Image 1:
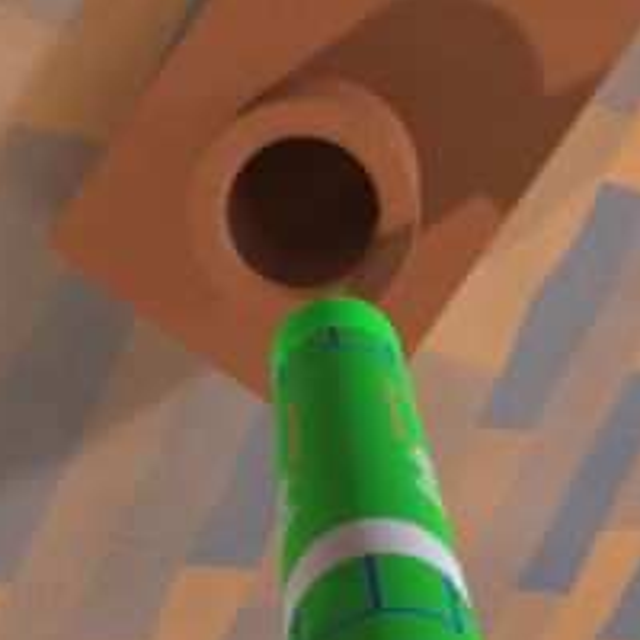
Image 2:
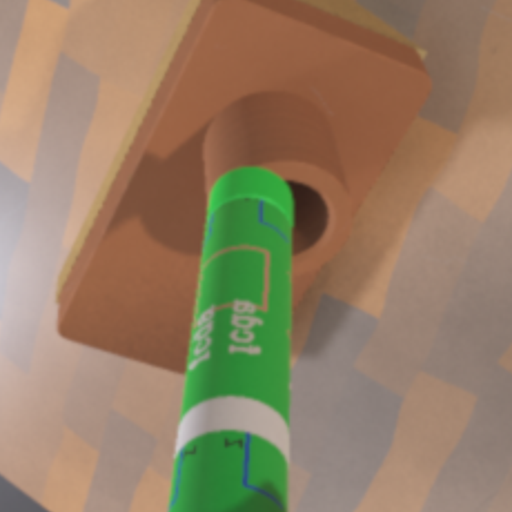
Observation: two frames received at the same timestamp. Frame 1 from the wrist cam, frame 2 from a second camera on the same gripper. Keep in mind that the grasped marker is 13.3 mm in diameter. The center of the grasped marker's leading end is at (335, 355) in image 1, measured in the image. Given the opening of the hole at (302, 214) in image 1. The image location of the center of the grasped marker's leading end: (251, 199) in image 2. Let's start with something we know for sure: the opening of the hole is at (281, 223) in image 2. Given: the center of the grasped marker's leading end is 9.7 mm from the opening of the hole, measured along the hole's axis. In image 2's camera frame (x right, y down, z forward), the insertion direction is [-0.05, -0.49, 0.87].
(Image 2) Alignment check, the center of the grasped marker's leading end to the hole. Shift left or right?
Right
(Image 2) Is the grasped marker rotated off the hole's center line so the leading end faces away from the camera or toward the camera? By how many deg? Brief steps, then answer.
Leading end at (251, 199)
50 mm back along its center line: (235, 410)
If it were straight, that would be at (280, 427)
The difference has a component of 20.7 px toward the camera
At about 5.44 px/mm, that's 20.7 / 5.44 = 3.8 mm
Its back end leans asin(3.8 / 50) = 4° that way, so its leading end points away from the camera
Answer: Away, 4°
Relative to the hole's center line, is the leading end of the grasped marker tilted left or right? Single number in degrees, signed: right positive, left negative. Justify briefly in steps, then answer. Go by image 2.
Leading end at (251, 199)
50 mm back along its center line: (235, 410)
If it were straight, that would be at (280, 427)
The difference has a component of 41.1 px left
At about 8.07 px/mm, that's 41.1 / 8.07 = 5.1 mm
Its back end leans asin(5.1 / 50) = 6° that way, so its leading end points right
Answer: 6
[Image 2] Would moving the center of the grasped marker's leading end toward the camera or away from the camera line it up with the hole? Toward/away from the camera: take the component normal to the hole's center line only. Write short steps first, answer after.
Leading end at (251, 199), hole at (281, 223)
Gap along the axis ≈ 9.7 mm
Pushed straight in, it lands at (247, 166)
Its miss has a component of 61.6 px toward the camera
Scale that way ≈ 4.74 px/mm
Offset = 61.6 / 4.74 = 13.0 mm
Answer: Away
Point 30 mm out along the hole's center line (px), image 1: (281, 270)
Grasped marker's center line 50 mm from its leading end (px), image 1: (370, 574)
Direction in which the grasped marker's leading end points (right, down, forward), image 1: [-0.10, -0.11, 0.99]
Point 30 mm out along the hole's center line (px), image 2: (300, 338)
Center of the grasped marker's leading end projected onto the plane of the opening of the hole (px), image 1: (339, 333)
